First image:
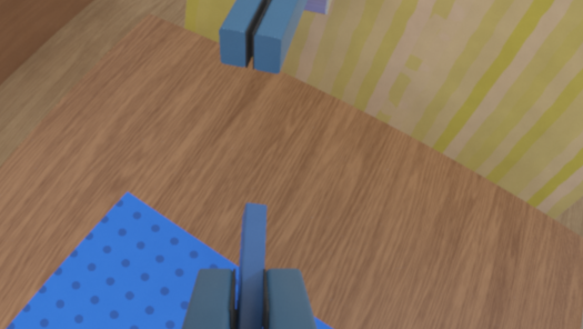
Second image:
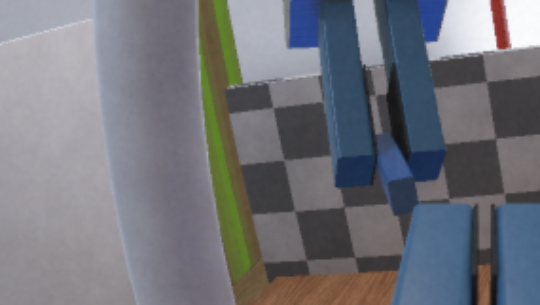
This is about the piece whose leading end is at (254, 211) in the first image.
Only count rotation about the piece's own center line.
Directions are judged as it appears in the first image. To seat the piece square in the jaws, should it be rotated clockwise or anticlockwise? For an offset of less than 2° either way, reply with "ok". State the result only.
anticlockwise
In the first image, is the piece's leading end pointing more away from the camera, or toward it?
away
